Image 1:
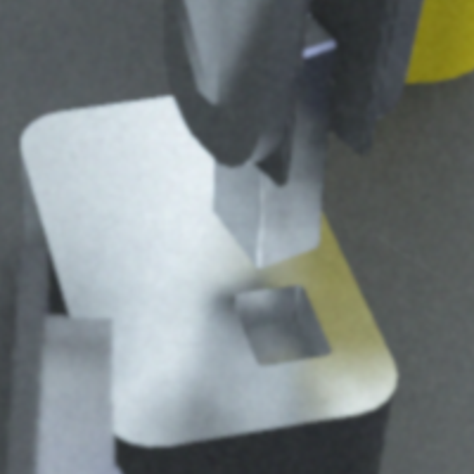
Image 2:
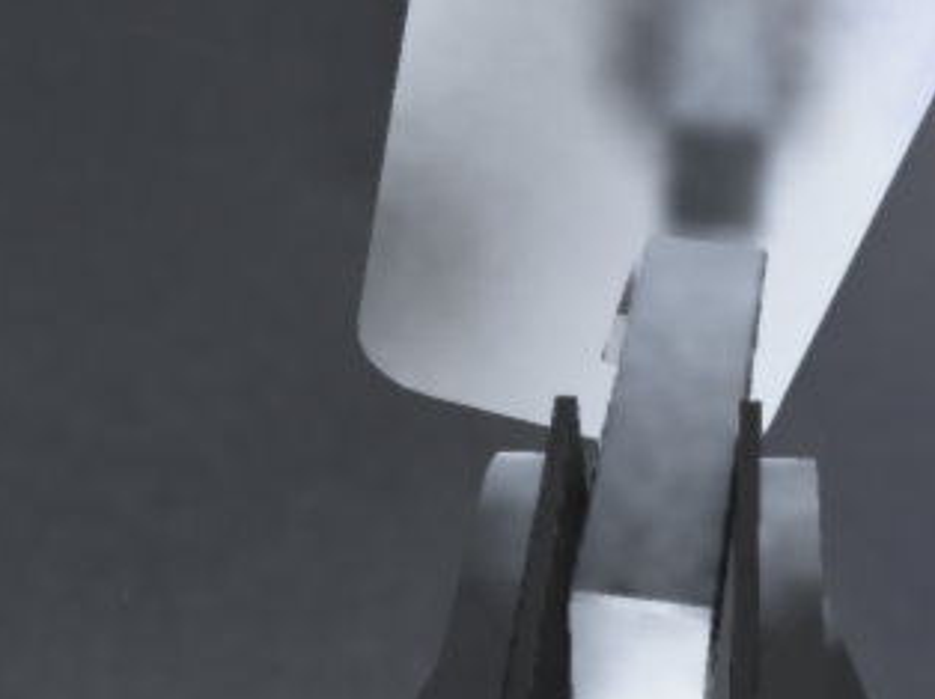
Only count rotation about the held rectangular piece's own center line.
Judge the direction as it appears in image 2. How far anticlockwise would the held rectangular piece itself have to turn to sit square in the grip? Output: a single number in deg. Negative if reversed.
4
